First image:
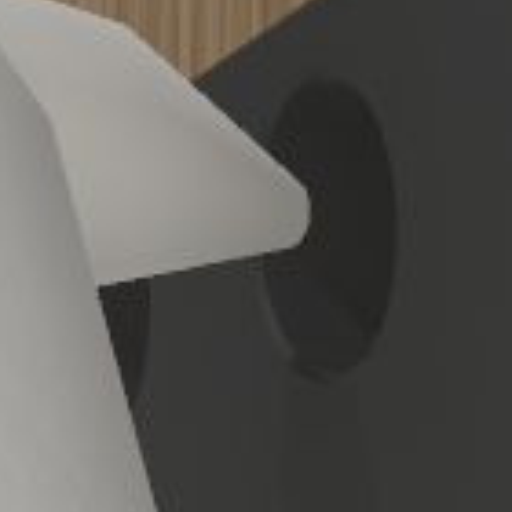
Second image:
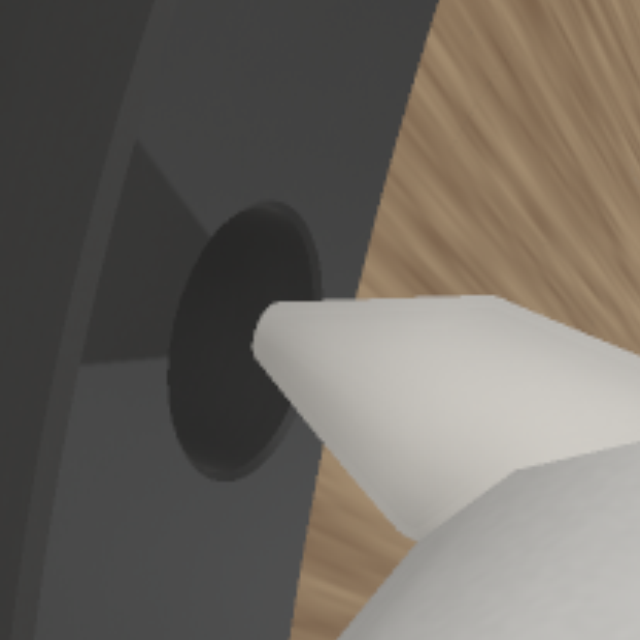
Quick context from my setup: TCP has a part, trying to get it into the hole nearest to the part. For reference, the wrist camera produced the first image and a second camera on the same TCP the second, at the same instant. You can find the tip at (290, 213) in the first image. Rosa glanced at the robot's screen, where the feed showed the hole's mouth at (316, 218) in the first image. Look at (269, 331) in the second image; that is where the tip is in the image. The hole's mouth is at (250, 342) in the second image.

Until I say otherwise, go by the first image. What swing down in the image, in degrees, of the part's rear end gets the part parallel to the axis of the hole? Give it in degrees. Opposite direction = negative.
+7
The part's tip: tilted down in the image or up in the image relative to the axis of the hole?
Down
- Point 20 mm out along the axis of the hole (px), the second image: (414, 388)
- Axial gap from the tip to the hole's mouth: 2 mm
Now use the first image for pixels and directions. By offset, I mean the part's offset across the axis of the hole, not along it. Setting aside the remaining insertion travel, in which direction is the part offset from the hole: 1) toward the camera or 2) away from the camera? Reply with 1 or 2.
2
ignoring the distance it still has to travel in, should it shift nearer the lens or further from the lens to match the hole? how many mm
nearer the lens, 2 mm
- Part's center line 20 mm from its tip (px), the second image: (433, 408)
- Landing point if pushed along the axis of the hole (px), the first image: (307, 216)
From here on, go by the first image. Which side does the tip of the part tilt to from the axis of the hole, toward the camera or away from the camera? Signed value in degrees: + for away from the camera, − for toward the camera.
+7
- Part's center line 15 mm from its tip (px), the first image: (153, 171)
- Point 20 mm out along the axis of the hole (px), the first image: (117, 184)
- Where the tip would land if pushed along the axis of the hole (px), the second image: (255, 327)
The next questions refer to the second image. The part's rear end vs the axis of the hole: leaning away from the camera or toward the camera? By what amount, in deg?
Away, 4°
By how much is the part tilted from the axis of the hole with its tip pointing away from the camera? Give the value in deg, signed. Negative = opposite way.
-4
